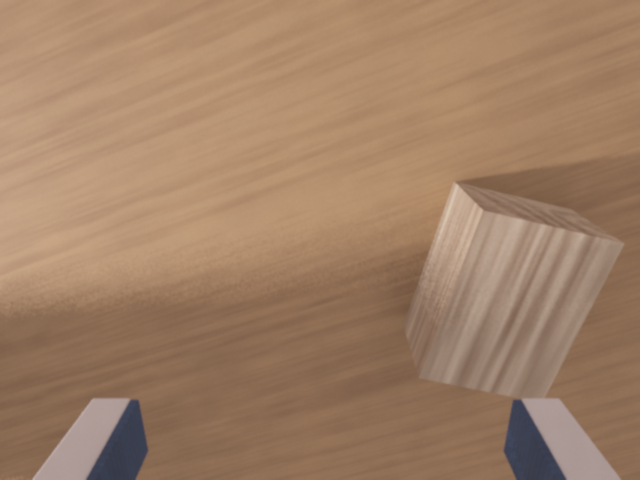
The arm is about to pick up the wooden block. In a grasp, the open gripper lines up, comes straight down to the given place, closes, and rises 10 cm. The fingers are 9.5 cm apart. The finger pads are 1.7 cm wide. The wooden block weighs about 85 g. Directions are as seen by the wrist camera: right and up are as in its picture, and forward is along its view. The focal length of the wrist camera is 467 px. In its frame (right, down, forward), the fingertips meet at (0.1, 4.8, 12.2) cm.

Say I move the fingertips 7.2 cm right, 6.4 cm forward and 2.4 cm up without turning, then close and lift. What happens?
It's held firmly, and lifts cleanly.

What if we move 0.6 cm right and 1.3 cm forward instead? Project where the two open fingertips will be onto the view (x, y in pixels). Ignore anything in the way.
(181, 407) and (509, 407)
